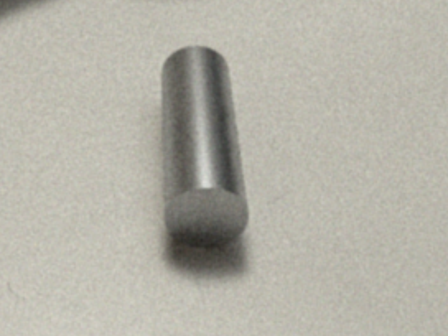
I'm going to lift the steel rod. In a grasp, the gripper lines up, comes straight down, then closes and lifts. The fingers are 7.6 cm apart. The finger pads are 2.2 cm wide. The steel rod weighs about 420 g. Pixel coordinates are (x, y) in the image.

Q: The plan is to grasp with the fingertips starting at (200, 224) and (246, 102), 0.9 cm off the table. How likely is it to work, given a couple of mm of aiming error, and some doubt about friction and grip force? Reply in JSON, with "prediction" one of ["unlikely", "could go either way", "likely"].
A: {"prediction": "unlikely"}
